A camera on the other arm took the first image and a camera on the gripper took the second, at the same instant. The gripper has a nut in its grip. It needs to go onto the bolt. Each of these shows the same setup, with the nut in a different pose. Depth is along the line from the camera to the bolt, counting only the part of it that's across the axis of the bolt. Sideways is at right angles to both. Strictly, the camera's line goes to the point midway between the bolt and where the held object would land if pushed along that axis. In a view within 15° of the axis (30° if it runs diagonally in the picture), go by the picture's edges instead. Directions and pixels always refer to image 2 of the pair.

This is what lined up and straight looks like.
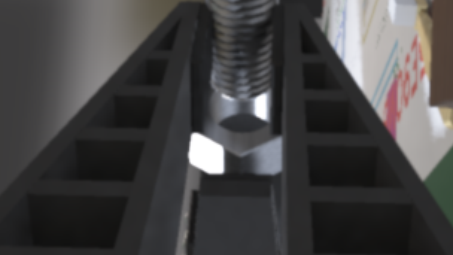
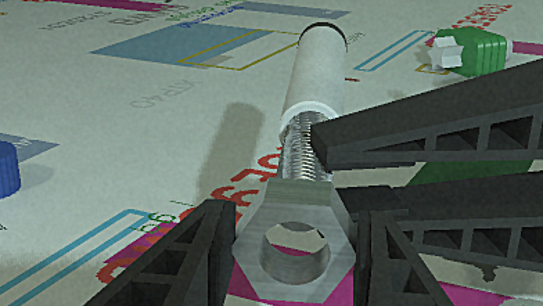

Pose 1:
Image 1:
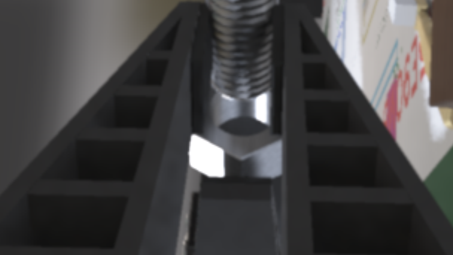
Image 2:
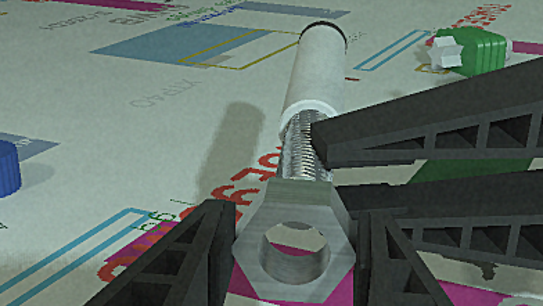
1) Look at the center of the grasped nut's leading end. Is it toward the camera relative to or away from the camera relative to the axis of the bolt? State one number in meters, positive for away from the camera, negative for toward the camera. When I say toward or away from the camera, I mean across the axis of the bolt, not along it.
0.000
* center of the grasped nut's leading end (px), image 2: [297, 226]
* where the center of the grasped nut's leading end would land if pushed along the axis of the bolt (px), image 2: [300, 205]
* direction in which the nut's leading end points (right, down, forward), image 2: [0.04, -0.43, 0.90]

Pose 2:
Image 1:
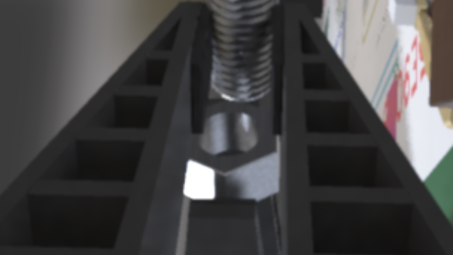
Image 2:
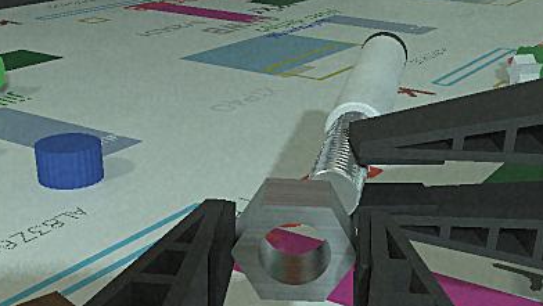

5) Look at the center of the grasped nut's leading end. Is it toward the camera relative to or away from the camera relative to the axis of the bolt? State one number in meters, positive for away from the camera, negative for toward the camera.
-0.002
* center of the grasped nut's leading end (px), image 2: [295, 225]
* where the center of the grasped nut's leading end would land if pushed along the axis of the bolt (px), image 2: [315, 180]
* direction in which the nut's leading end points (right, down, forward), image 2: [-0.01, -0.47, 0.88]

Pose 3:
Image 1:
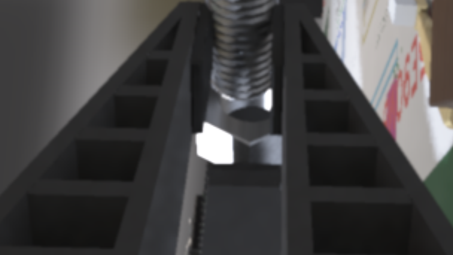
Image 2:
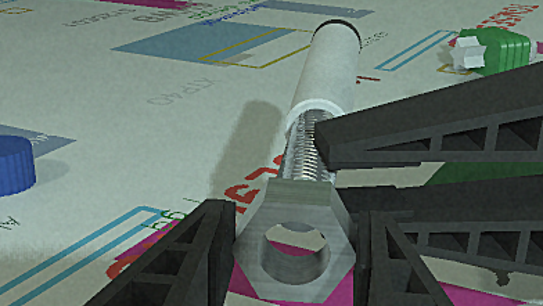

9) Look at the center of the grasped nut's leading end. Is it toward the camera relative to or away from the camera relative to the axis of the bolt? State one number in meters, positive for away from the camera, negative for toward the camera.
+0.002
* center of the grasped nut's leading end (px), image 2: [297, 226]
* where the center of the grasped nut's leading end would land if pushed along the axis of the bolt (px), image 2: [300, 214]
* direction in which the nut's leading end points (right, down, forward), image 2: [0.04, -0.43, 0.90]

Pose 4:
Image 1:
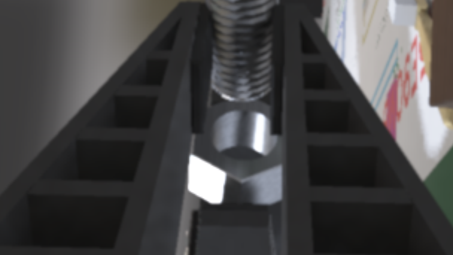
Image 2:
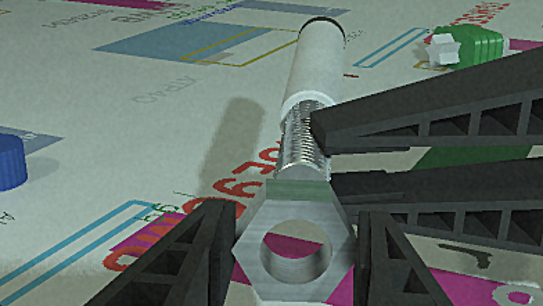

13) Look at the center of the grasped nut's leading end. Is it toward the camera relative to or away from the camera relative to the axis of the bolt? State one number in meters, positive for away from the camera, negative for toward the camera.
0.000
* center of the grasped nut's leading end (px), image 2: [294, 228]
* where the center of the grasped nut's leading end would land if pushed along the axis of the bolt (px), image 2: [300, 189]
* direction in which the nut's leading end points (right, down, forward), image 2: [-0.05, -0.38, 0.92]
